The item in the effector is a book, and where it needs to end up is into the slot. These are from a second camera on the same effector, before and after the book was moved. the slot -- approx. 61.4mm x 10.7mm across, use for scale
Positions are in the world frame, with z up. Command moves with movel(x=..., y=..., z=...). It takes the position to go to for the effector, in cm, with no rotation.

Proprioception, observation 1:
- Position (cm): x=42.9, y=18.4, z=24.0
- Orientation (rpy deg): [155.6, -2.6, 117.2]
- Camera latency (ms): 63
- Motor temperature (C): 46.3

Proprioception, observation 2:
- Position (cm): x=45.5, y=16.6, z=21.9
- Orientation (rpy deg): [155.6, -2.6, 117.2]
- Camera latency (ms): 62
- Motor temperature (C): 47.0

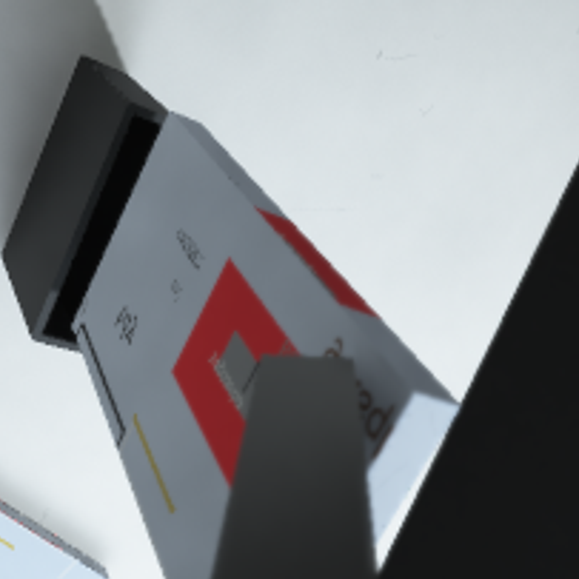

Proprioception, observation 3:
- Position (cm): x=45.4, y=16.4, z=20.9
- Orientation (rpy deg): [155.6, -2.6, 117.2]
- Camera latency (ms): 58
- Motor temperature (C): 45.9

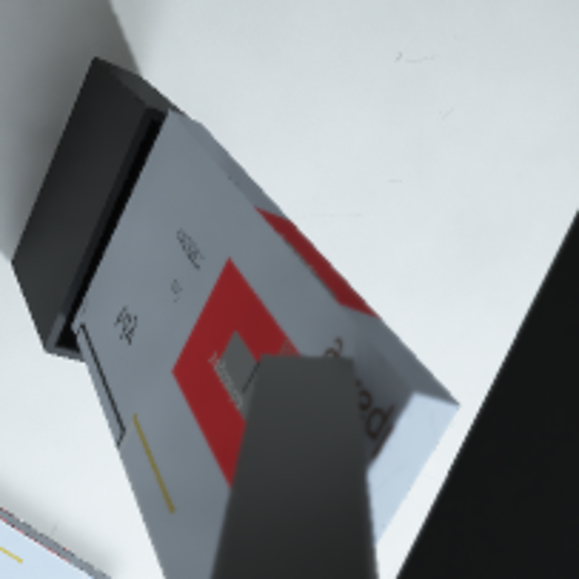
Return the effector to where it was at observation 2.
movel(x=45.5, y=16.6, z=21.9)
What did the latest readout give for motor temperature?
45.9 C
